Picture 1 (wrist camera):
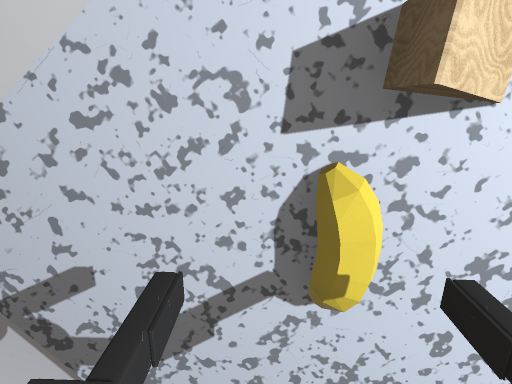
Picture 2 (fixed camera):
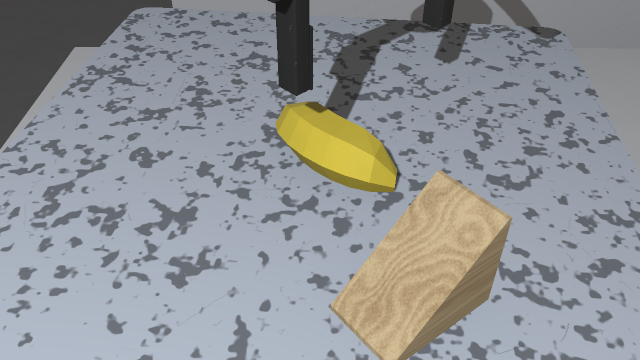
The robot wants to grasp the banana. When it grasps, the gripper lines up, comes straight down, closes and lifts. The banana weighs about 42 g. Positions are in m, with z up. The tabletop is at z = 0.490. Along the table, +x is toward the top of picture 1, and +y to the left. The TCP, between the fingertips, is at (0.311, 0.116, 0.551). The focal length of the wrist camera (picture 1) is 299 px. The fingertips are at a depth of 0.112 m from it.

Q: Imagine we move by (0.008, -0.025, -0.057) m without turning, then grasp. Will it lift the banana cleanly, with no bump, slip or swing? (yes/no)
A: yes

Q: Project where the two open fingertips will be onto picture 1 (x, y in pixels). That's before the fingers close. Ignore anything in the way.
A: (256, 212) and (433, 215)

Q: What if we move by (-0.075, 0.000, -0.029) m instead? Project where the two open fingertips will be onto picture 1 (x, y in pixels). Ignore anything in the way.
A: (207, 373) and (386, 379)

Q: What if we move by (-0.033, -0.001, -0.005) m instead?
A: (194, 346) and (423, 354)
